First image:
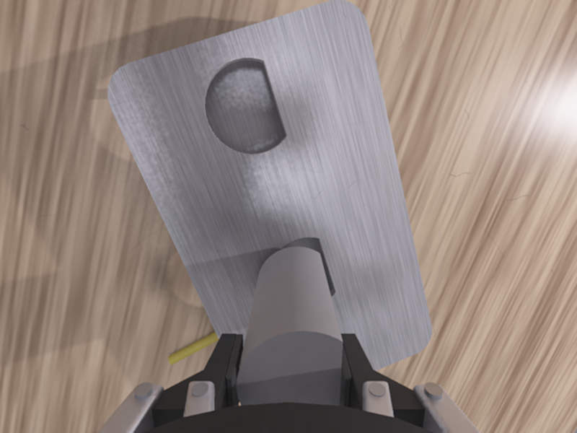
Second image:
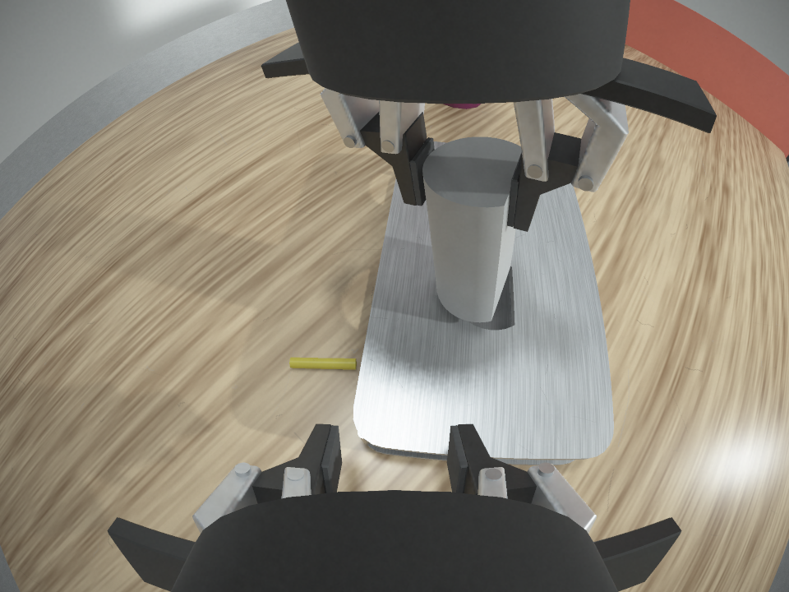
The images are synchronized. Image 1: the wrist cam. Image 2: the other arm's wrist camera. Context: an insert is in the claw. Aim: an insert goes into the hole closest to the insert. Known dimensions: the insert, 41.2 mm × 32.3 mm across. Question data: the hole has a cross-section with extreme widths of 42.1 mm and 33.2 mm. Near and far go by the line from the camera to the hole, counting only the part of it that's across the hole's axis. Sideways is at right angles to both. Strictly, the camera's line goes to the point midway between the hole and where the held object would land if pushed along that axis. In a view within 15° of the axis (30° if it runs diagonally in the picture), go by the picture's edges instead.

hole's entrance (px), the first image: (307, 273)
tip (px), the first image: (296, 283)
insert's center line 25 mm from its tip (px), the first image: (298, 309)
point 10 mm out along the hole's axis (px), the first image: (311, 282)
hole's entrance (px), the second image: (490, 291)
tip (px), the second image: (478, 285)
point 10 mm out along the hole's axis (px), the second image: (495, 281)
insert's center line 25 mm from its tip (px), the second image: (480, 251)
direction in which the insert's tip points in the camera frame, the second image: [0.16, 0.55, 0.82]
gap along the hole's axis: 5.0 mm
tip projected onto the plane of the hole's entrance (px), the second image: (476, 290)
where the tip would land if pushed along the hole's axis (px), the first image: (295, 279)
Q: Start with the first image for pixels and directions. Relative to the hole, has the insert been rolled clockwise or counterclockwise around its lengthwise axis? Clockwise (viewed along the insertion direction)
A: clockwise
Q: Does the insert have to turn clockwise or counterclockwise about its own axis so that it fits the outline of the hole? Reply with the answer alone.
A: counterclockwise
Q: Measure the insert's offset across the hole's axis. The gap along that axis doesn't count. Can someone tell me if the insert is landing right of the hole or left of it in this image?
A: It's landing left of it.
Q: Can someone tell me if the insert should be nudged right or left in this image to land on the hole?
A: It should be nudged right.
